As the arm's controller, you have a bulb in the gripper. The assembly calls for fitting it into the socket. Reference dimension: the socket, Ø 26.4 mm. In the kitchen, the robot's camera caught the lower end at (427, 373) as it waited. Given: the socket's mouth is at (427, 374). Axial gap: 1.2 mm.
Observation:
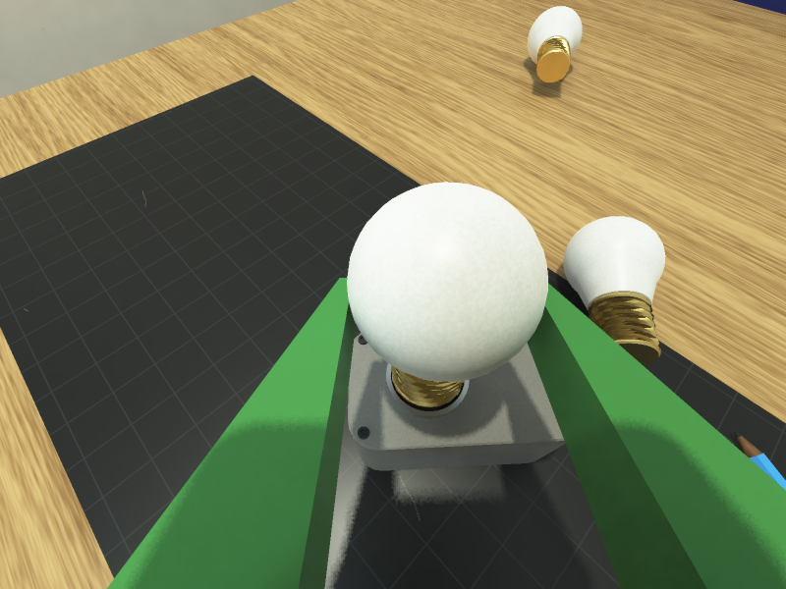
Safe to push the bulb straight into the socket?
Yes. It's lined up and straight, so slide it straight in.
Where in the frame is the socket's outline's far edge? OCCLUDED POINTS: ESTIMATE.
(433, 342)
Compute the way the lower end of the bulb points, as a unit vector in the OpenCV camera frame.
[0.00, 0.55, 0.84]
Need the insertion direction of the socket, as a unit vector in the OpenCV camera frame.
[0.00, 0.55, 0.84]
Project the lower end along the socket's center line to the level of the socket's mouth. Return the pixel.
(427, 374)
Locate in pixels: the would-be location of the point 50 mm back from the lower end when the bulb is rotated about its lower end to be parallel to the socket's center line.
(442, 294)
